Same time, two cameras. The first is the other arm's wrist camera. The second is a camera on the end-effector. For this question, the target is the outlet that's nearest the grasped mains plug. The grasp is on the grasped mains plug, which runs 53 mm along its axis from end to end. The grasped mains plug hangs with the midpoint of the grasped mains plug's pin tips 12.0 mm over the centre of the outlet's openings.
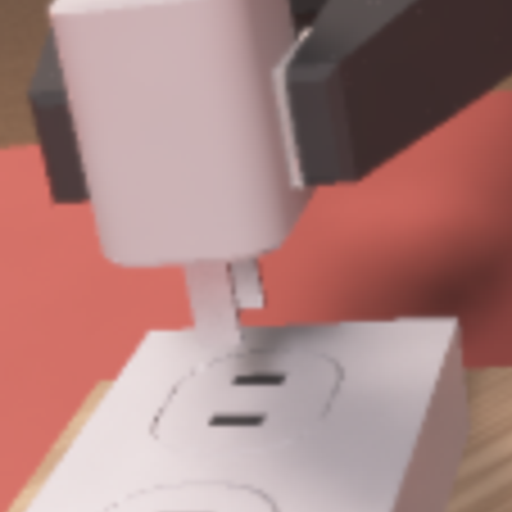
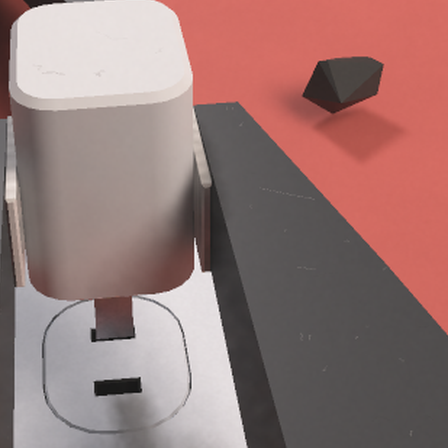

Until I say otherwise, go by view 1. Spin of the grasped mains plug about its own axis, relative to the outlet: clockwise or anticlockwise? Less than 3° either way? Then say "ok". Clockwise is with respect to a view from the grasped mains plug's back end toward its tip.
ok
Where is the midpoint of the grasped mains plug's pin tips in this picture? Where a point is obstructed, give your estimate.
(234, 326)
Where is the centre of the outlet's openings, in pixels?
(248, 399)
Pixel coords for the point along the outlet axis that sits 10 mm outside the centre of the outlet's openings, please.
(236, 339)
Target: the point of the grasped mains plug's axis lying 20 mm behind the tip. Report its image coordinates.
(209, 198)
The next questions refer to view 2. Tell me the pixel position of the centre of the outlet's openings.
(115, 359)
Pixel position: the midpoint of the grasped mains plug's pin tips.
(112, 309)
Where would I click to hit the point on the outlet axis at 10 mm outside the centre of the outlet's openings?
(112, 317)
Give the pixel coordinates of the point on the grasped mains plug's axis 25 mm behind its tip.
(106, 195)
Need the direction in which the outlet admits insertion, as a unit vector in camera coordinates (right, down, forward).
[0.04, 0.88, 0.47]
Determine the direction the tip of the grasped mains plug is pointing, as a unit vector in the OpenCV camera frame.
[0.04, 0.88, 0.47]
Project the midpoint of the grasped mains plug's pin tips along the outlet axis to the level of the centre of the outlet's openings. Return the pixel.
(115, 359)
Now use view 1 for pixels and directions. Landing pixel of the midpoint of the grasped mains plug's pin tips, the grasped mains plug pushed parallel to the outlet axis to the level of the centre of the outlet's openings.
(247, 399)
